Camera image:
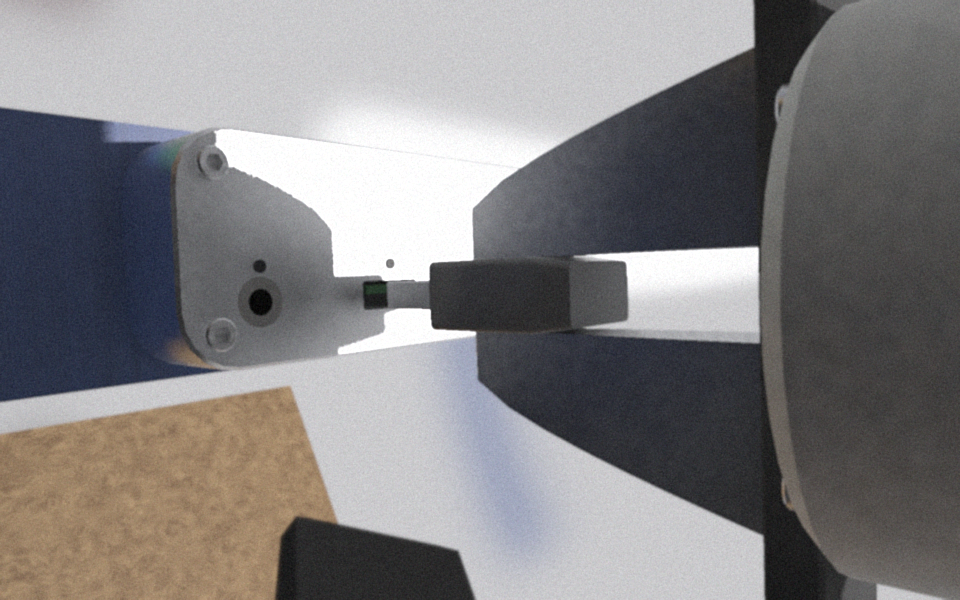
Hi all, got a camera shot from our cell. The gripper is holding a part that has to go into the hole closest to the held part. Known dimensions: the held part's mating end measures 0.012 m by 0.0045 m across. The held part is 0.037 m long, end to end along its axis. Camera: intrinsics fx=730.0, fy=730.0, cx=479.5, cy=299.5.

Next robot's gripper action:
It's lined up and straight, so push it straight in.

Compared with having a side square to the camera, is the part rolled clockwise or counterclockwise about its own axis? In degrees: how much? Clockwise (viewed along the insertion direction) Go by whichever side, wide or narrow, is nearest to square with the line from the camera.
2.5 degrees counterclockwise

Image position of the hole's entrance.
(390, 293)

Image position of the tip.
(413, 293)

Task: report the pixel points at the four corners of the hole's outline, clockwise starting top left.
(362, 280), (415, 278), (417, 305), (363, 310)

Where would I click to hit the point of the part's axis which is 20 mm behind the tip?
(505, 293)

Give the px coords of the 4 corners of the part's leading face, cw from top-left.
(386, 281), (437, 279), (438, 305), (387, 309)

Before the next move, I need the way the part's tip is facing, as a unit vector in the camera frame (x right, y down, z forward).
[-0.76, 0.00, 0.65]

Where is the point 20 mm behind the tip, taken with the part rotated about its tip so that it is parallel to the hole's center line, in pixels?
(505, 293)

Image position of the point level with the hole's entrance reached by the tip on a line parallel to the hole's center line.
(390, 293)
